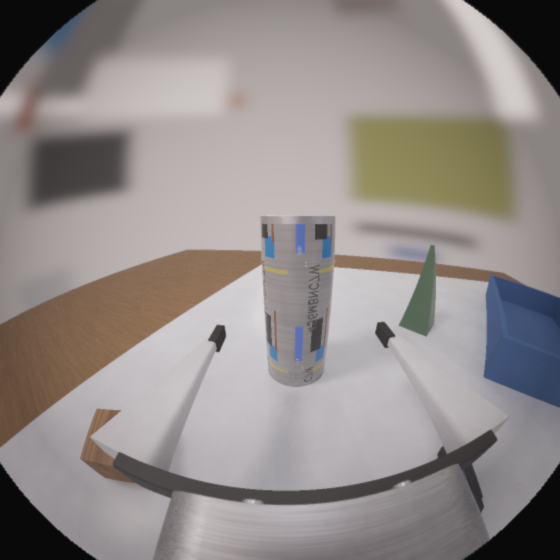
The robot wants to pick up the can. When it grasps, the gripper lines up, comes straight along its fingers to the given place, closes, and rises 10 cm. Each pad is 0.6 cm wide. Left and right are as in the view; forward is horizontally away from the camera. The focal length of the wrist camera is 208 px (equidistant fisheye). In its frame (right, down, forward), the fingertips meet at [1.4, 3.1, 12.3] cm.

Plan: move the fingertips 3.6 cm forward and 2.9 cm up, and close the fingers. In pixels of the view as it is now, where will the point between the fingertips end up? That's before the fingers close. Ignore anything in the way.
[298, 269]

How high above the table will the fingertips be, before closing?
9.6 cm

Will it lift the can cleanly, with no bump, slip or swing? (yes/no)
yes
